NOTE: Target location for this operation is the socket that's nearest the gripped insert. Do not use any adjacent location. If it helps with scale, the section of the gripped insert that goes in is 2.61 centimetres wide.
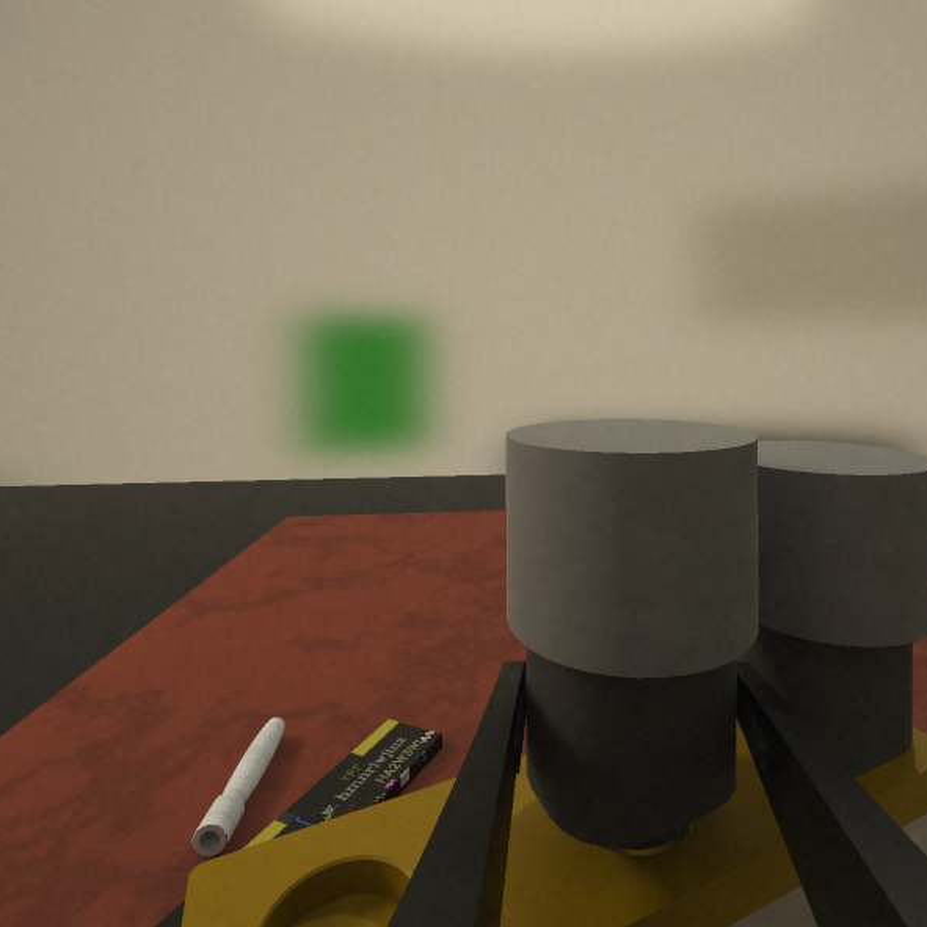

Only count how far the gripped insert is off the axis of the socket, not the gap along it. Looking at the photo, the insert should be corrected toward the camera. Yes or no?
No
